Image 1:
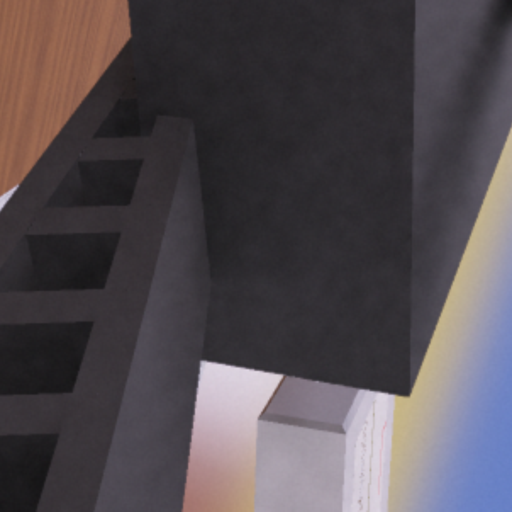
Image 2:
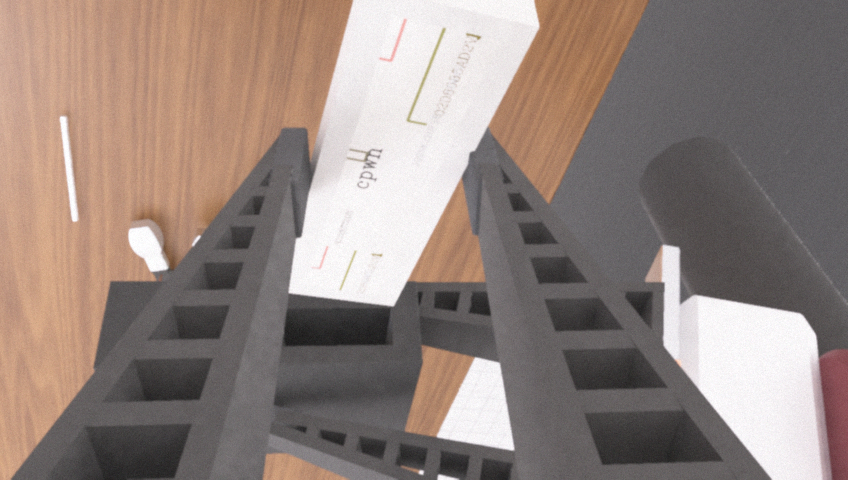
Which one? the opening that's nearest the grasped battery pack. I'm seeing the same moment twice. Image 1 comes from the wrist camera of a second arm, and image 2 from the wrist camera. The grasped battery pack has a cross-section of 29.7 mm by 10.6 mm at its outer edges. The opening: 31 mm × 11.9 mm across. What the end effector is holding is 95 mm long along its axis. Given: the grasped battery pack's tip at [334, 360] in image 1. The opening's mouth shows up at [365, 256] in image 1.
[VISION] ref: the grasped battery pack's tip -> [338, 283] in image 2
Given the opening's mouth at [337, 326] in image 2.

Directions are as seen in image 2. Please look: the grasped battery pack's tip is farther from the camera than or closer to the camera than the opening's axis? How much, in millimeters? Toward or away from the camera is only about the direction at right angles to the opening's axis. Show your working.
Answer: Image 2: tip at [338, 283], opening at [337, 326]
Image 1: tip at [334, 360], opening at [365, 256]
Let g be the gap along the axis, d the offset away from image 2's camera, and s the offset to the right in image 2
s ≈ -0.2 mm
In image 2 it looks 11.5 mm out along the axis: 0.48 g + 0.88 d = 11.5
In image 1 it looks 12.9 mm out along the axis: 0.83 g - 0.13 d + 0.55 s = 12.9
Solving: g = 16.3 mm, d = 4.2 mm
=> farther, 4.2 mm
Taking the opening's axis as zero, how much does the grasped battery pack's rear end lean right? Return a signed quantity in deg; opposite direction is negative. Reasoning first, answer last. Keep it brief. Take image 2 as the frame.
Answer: Tip at [338, 283]
50 mm back along its center line: [386, 160]
If it were straight, that would be at [344, 157]
The difference has a component of 42.4 px right
At about 4.73 px/mm, that's 42.4 / 4.73 = 9.0 mm
Its rear end leans asin(9.0 / 50) = 10° that way, so its tip points left
=> 10
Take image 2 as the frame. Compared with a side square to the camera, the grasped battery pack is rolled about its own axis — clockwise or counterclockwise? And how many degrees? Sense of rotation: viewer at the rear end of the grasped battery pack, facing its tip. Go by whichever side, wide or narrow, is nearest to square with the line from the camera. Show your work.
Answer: Across its tip, its midline runs from [285, 276] to [390, 290]
Square to the camera, that would run from [288, 264] to [388, 302]
So it's rolled about 16° counterclockwise
=> counterclockwise, 16°
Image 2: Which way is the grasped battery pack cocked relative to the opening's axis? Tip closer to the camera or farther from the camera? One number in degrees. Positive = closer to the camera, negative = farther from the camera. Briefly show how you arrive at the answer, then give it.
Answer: If it were straight, the grasped battery pack would be seen about 32° from end-on
It's seen about 34° from end-on
Its rear end leans 34 - 32 = 2° farther from the camera, so its tip points closer to the camera
=> 2
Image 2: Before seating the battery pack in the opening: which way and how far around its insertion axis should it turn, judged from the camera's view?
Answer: counterclockwise 2°
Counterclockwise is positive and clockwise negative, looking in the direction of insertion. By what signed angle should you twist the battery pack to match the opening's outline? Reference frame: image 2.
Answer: +2°
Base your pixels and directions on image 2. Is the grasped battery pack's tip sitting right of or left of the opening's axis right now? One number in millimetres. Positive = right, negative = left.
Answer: -0.2
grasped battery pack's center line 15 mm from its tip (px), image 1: [329, 464]
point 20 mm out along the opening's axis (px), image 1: [366, 388]
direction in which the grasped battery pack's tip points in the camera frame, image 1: [0.06, -0.95, -0.30]
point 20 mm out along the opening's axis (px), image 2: [339, 289]
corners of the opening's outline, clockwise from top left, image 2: [282, 308], [391, 307], [393, 345], [280, 346]
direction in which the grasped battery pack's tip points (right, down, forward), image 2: [-0.29, 0.57, 0.77]
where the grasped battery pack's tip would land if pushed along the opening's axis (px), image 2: [337, 313]
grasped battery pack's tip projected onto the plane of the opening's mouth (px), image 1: [332, 251]
